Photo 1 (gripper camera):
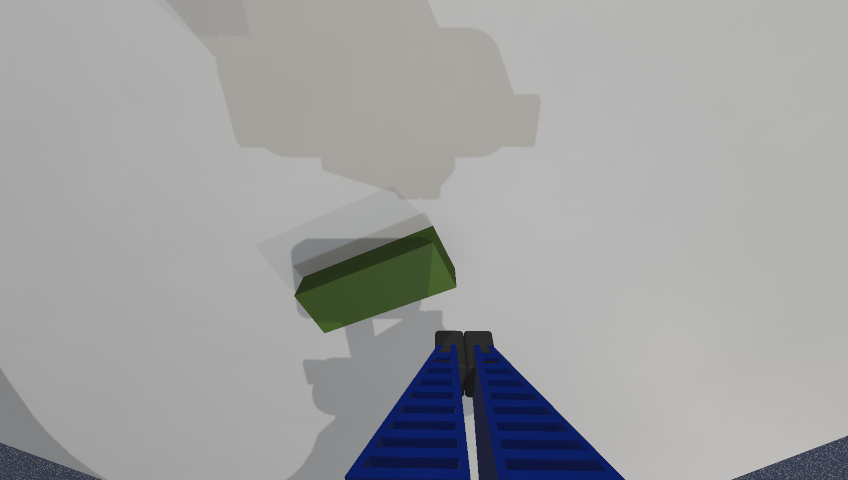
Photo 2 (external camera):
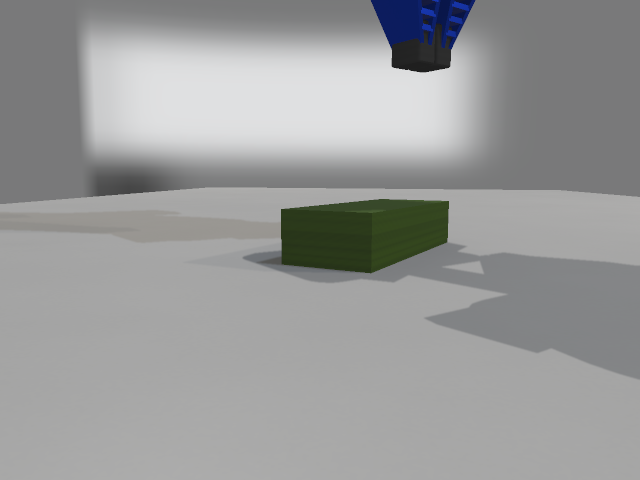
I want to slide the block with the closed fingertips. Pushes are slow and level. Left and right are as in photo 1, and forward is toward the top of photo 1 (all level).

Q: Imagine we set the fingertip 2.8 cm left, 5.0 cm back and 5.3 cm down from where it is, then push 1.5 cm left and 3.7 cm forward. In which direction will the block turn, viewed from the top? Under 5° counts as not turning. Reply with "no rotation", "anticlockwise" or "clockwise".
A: clockwise
